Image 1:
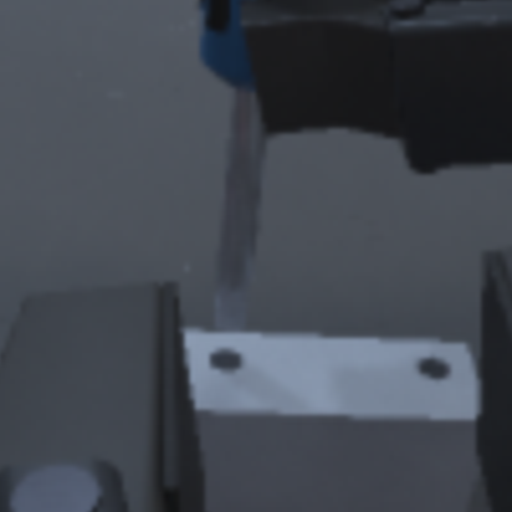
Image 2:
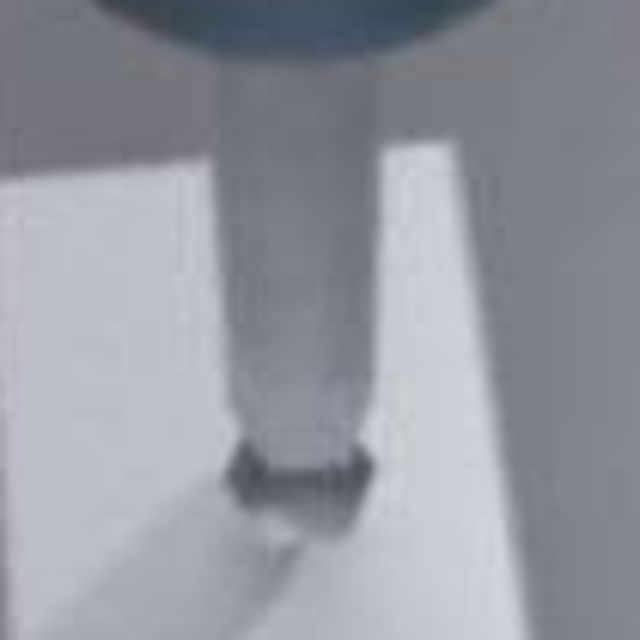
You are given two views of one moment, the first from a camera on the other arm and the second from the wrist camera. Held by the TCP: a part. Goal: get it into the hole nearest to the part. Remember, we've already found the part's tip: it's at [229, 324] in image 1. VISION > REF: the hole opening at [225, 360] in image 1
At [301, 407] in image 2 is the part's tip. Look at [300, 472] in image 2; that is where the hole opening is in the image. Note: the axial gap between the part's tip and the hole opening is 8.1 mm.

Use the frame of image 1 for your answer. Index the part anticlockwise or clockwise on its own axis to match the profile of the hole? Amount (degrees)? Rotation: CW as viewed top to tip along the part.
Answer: 0.0 degrees

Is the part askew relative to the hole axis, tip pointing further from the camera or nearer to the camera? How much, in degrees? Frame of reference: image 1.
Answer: 0.0 degrees

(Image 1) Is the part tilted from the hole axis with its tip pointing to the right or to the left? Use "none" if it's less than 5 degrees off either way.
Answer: none
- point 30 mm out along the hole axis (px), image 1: [239, 221]
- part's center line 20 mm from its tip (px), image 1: [238, 230]
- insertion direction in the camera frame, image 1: [-0.07, 0.81, 0.58]
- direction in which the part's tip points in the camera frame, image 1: [-0.07, 0.81, 0.58]
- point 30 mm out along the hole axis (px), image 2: [294, 198]
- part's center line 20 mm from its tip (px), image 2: [297, 221]
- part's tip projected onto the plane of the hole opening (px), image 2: [302, 471]
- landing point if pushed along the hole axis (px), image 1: [225, 359]
